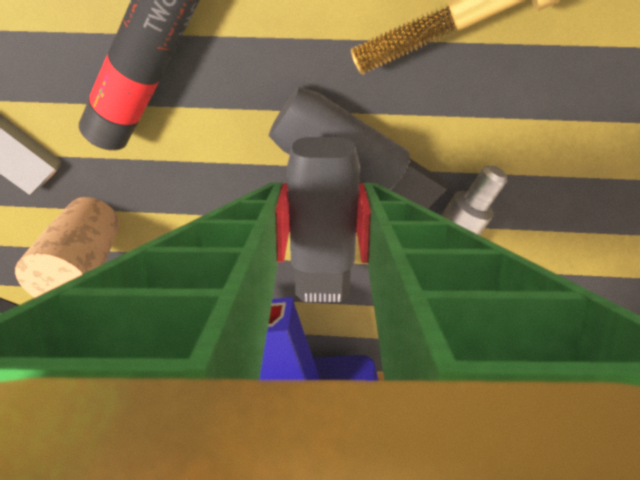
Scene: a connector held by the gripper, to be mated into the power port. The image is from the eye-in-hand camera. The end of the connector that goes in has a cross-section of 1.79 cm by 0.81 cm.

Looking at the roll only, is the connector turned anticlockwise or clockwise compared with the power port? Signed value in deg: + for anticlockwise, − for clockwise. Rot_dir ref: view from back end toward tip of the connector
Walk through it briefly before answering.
Across its tip, its midline runs from [295, 293] to [349, 293]
Matched to the power port, that would run from [295, 292] to [349, 295]
So it's rolled about 4° anticlockwise
=> 4

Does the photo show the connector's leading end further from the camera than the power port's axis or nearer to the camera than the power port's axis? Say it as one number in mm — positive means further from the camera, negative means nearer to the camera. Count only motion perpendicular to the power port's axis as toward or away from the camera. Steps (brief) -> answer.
Tip at [322, 293], power port at [255, 316]
Gap along the axis ≈ 6.9 mm
Pushed straight in, it lands at [326, 307]
Its miss has a component of 16.1 px nearer to the camera
Scale that way ≈ 2.02 px/mm
Offset = 16.1 / 2.02 = 8.0 mm
=> -8.0

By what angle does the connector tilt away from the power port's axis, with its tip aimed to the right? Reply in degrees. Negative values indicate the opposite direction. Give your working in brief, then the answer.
Tip at [322, 293]
50 mm back along its center line: [323, 163]
If it were straight, that would be at [286, 167]
The difference has a component of 35.9 px to the right
At about 3.58 px/mm, that's 35.9 / 3.58 = 10.0 mm
Its back end leans asin(10.0 / 50) = 12° that way, so its tip points to the left
=> -12
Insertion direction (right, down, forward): [0.21, 0.76, 0.61]
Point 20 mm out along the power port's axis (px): [238, 274]
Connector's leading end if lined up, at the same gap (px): [250, 302]
